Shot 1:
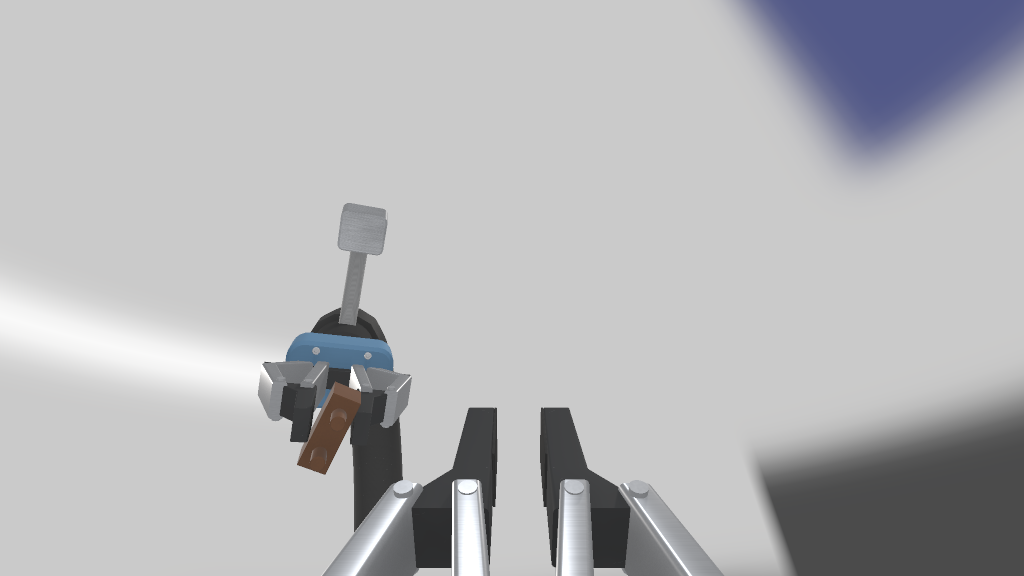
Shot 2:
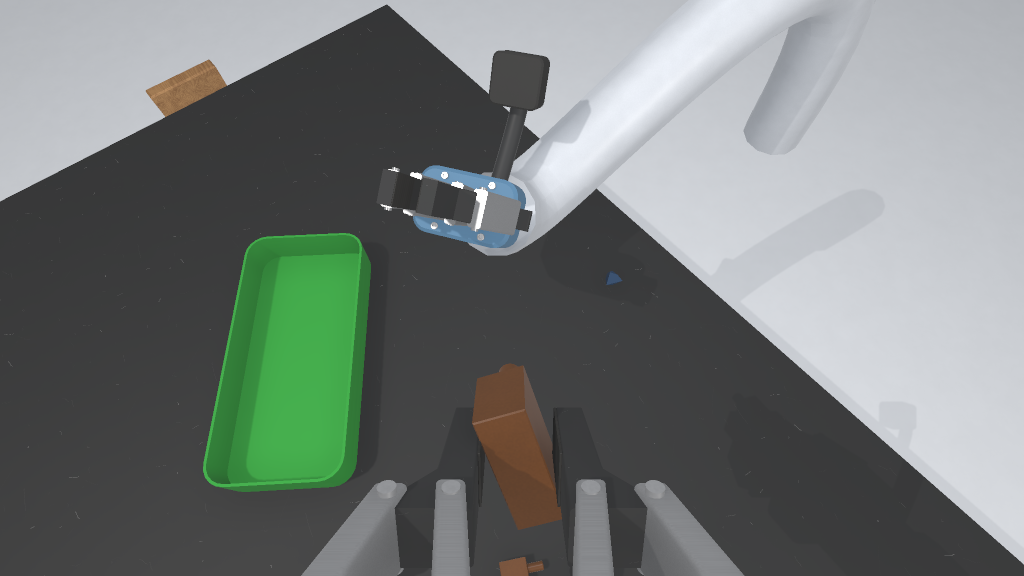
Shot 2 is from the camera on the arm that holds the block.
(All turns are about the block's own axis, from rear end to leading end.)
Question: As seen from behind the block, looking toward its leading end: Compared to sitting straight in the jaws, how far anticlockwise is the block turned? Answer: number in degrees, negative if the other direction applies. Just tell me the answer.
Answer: 18.2
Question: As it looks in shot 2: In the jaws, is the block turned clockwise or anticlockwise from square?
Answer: anticlockwise
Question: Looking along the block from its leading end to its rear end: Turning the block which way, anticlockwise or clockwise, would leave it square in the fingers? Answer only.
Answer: anticlockwise
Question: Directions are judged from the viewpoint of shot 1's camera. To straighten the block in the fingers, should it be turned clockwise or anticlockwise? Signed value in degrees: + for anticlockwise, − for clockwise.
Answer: 18.2
